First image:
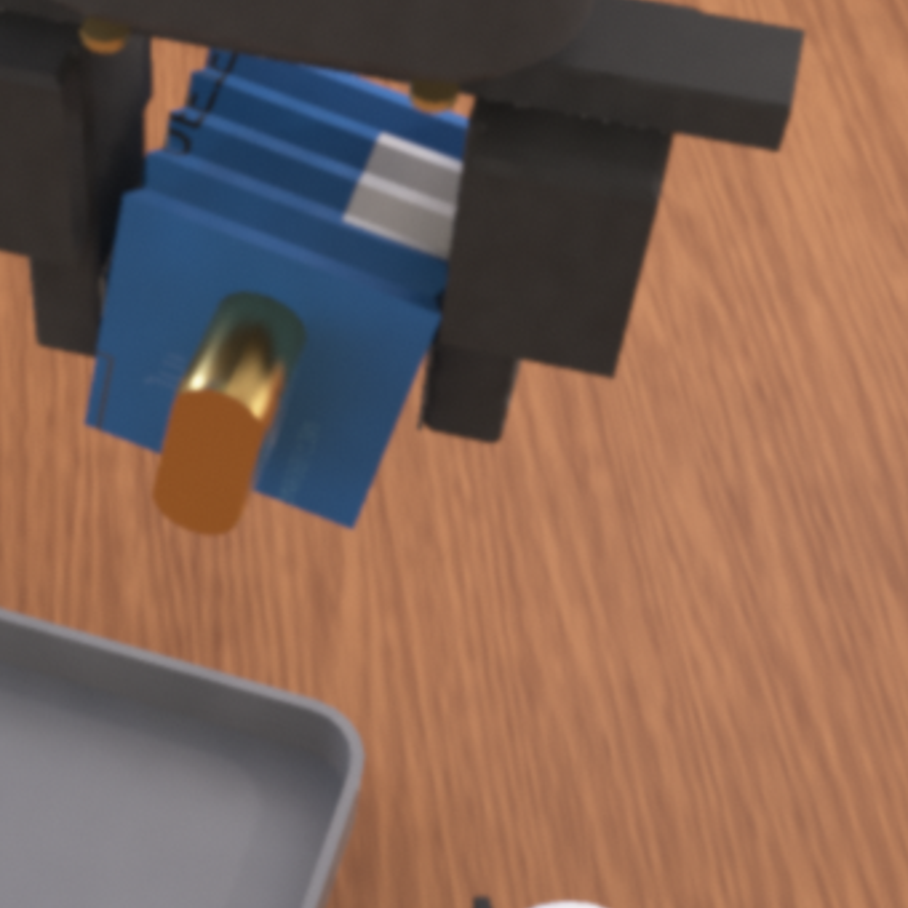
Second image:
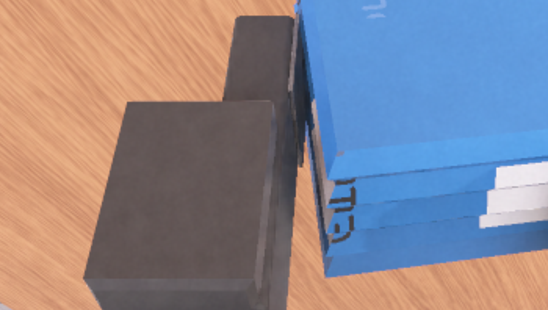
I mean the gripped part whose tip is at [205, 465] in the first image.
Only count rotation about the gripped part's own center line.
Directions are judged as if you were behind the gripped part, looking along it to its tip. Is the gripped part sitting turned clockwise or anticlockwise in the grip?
anticlockwise
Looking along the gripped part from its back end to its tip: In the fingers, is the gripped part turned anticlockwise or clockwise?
anticlockwise
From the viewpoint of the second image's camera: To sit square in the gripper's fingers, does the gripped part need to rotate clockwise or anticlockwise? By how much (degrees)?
clockwise, 10 degrees
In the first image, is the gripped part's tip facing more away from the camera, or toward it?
toward
